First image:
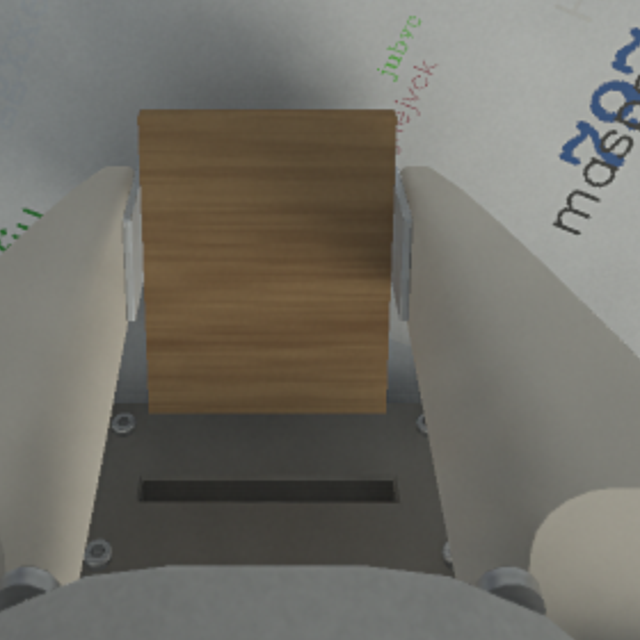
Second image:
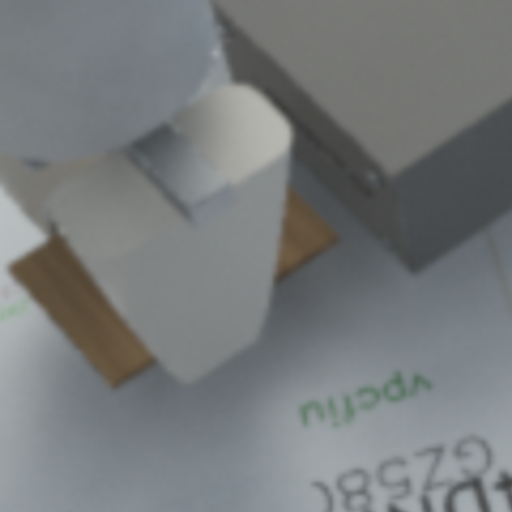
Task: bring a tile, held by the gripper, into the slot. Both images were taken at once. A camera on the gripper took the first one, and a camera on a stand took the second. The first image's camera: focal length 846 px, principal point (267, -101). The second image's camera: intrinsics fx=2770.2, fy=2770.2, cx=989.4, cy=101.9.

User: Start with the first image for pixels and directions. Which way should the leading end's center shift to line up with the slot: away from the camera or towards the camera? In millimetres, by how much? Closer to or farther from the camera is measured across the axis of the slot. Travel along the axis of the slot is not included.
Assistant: 7 mm towards
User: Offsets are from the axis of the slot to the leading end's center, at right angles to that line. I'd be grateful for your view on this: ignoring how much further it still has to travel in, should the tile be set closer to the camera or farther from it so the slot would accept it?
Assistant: closer
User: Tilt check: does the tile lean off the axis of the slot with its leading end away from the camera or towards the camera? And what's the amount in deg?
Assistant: 0°
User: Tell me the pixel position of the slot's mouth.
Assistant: (267, 488)
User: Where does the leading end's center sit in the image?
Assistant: (267, 409)
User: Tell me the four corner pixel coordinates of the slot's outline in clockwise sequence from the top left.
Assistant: (142, 477), (393, 477), (396, 499), (139, 499)
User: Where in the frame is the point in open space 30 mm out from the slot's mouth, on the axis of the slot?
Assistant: (267, 325)
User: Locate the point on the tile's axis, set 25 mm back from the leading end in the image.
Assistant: (267, 275)
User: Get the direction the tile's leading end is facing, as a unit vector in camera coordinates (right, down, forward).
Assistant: [0.00, 0.97, 0.23]
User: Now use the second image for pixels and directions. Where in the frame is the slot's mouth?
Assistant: (313, 140)
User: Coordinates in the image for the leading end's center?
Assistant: (284, 182)
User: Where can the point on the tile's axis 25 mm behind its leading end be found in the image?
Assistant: (180, 249)
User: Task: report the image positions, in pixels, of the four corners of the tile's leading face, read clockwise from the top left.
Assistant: (229, 125), (338, 234), (340, 241), (231, 132)
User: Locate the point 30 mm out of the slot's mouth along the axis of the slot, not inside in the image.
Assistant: (188, 220)
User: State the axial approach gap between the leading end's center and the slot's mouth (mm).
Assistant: 9
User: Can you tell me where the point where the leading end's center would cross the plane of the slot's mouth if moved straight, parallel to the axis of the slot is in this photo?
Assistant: (319, 160)
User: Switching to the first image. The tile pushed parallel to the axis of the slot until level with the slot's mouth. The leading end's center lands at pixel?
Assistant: (267, 452)
